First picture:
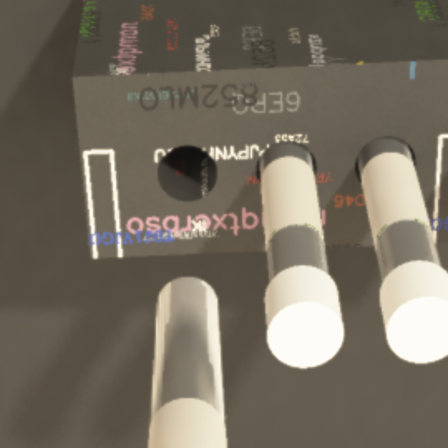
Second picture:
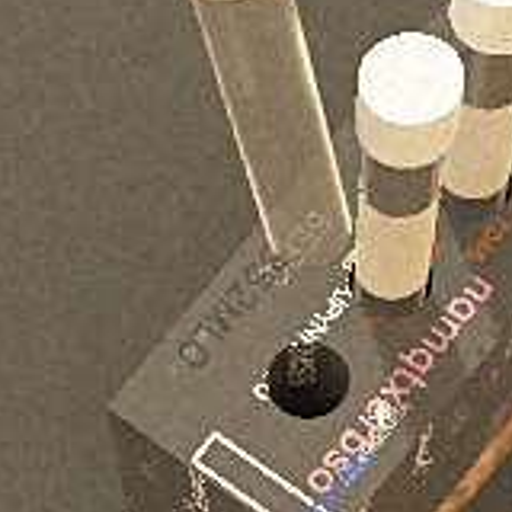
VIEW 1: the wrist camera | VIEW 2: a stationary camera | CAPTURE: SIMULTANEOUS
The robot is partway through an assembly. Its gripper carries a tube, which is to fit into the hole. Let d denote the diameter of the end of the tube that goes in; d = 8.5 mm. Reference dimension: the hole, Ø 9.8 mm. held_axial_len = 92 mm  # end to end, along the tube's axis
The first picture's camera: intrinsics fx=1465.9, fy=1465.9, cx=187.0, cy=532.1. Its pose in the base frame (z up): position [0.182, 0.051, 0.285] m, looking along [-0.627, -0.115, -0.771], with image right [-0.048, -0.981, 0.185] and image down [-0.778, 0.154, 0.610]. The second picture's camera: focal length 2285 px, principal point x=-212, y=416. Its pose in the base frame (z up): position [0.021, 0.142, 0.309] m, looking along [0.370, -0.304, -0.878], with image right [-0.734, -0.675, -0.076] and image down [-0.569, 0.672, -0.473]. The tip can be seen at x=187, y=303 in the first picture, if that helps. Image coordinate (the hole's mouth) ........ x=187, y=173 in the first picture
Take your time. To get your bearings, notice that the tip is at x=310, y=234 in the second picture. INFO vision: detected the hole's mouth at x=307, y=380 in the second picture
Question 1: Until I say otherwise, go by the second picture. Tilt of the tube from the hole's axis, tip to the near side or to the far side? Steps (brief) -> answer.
Tip at x=310, y=234
30 mm back along its center line: x=261, y=63
If it were straight, that would be at x=313, y=97
The difference has a component of 37.8 px to the far side
At about 9.84 px/mm, that's 37.8 / 9.84 = 3.8 mm
Its tail end leans asin(3.8 / 30) = 7° that way, so its tip points to the near side
Answer: near side
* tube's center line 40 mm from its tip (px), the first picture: x=187, y=414
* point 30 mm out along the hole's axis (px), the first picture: x=187, y=263
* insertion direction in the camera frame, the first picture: [0.00, -0.63, 0.78]
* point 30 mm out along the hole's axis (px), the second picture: x=310, y=281
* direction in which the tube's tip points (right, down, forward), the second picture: [0.34, 0.46, 0.82]
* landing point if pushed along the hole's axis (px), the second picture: x=307, y=379
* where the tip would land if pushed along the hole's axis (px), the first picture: x=188, y=173

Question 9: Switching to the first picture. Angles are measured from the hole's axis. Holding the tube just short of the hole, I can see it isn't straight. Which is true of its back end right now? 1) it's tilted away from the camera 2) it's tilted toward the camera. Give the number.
2

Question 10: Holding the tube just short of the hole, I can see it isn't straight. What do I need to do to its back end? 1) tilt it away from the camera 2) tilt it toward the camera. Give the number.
1
